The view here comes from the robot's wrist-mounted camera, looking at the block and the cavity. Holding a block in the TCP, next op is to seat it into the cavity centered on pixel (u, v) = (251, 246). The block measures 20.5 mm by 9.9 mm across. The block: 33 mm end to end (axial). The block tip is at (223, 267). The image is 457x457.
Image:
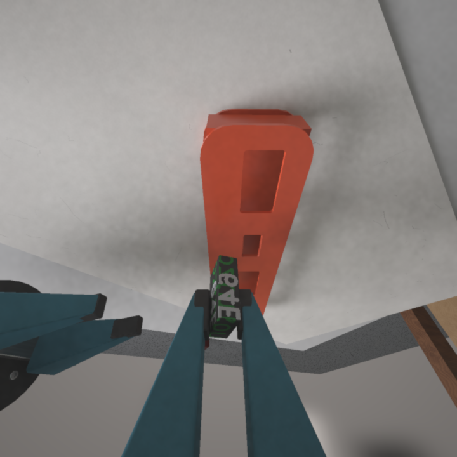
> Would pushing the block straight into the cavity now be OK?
No. Turn the block 16° counterclockwise, as seen from its rear end. Move the block 17.9 mm right and 11.0 mm away from the camera. Then slide it straight in.
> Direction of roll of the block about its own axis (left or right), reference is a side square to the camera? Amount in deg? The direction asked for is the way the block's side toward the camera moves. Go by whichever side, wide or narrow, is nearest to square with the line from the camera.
16° right
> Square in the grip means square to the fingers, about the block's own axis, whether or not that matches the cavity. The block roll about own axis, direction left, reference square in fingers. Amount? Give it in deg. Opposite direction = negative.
-16
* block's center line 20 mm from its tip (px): (223, 301)
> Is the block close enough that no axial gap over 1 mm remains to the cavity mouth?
no
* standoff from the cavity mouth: 22.8 mm
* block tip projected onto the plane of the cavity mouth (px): (223, 237)
